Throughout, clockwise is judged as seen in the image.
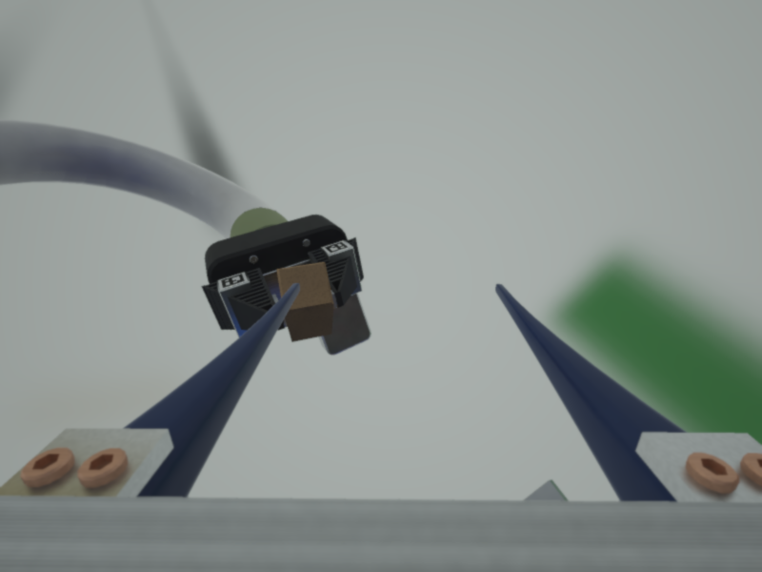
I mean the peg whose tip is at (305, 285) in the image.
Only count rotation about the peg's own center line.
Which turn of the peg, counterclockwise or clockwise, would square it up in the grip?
Counterclockwise
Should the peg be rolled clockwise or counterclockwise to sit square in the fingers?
Counterclockwise
